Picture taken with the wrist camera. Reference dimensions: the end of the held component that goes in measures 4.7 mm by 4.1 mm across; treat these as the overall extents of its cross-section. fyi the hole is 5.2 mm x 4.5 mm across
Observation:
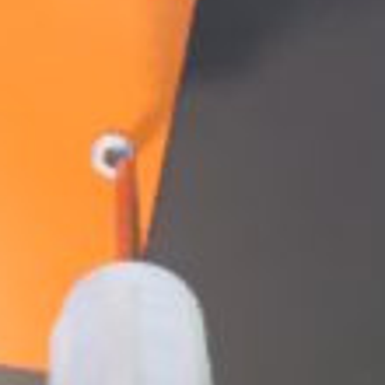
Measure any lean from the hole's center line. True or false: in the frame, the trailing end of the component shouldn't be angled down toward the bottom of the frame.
True

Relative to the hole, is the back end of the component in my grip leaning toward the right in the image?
No

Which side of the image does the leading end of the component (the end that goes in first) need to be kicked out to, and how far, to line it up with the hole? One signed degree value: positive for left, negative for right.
4°

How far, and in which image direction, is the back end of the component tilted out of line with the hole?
4° to the left

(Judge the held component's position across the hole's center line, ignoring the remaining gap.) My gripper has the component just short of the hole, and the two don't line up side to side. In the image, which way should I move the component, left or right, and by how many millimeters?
Left, 2.0 mm

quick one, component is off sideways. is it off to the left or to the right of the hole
to the right

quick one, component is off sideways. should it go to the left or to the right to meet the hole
to the left
